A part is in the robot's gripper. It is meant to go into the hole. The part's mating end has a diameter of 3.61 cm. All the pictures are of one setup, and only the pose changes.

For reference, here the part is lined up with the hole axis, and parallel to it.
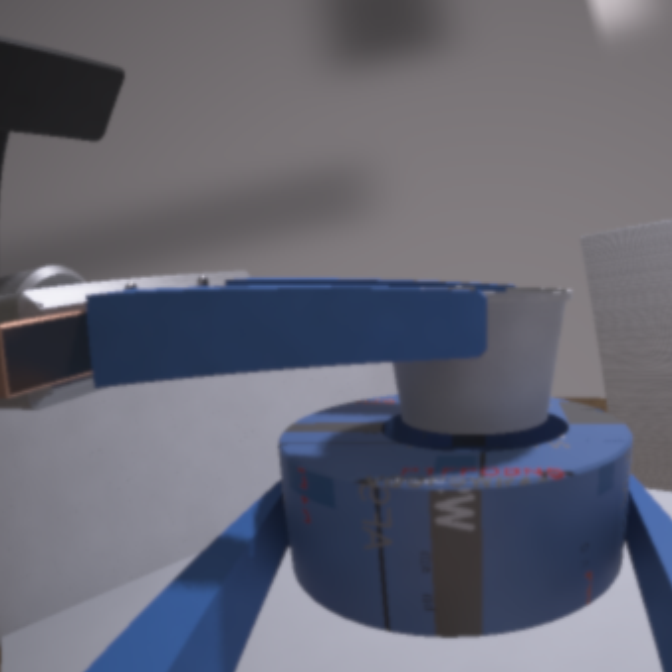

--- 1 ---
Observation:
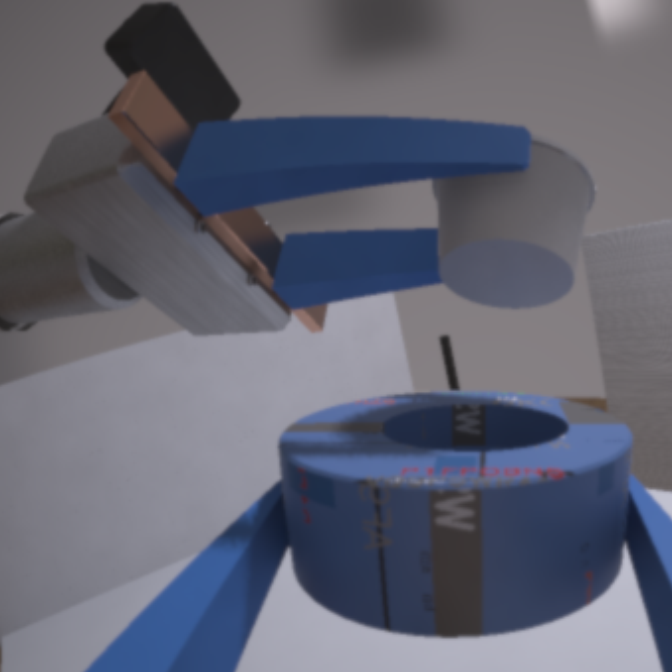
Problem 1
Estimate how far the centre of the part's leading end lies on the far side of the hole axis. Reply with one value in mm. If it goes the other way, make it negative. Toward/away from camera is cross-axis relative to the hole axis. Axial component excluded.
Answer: 16.7

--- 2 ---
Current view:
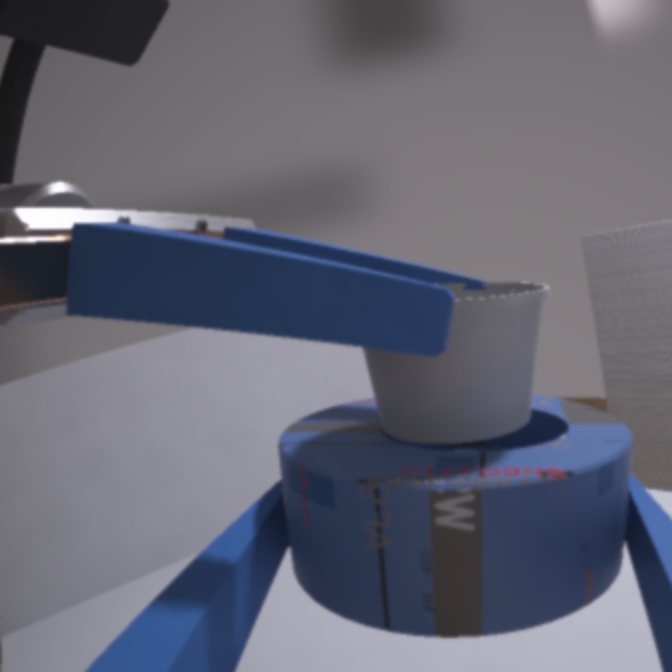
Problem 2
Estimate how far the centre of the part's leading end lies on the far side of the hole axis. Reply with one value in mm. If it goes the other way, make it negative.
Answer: -3.3
